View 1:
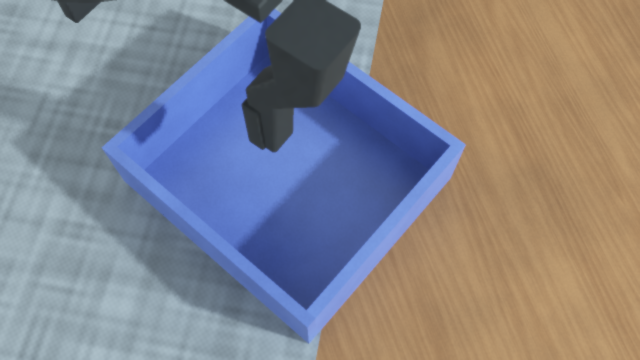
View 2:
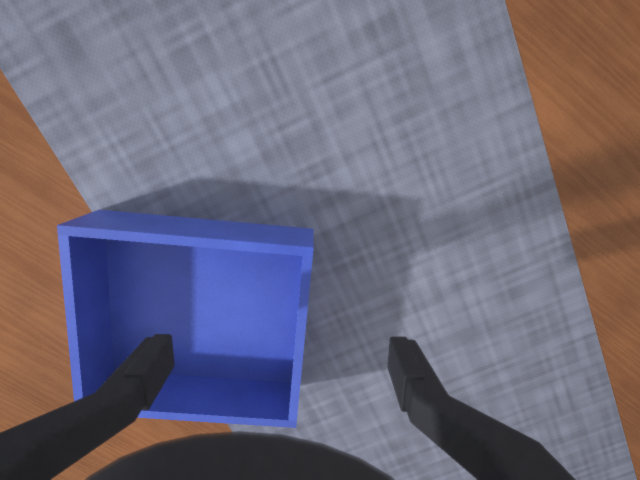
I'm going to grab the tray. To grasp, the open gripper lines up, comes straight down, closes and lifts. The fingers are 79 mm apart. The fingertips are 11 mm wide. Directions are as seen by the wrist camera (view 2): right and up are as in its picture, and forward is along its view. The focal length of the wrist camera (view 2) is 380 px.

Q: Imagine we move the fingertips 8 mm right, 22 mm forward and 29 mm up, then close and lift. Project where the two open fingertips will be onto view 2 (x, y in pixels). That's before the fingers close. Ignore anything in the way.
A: (211, 266) and (396, 268)

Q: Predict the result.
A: It's held firmly, and lifts cleanly.

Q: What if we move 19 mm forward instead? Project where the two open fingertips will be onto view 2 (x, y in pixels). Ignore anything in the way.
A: (191, 337) and (380, 338)

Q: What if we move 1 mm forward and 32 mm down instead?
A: (174, 436) and (387, 437)

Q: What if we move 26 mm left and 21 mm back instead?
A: (64, 370) and (318, 372)

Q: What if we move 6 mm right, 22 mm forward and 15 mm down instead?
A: (206, 369) and (392, 371)

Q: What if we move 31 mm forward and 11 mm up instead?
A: (200, 304) and (375, 307)

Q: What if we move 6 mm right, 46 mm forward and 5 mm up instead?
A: (222, 312) and (383, 314)
